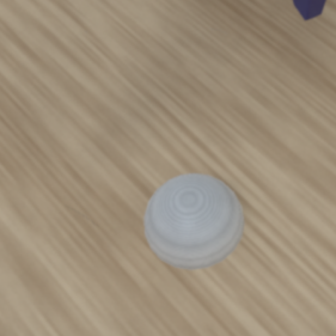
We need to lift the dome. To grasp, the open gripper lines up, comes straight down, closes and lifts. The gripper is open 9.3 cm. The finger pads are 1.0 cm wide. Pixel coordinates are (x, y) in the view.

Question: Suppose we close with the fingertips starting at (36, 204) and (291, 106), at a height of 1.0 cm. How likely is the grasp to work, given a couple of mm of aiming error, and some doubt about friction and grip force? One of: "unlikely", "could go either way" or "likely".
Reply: unlikely
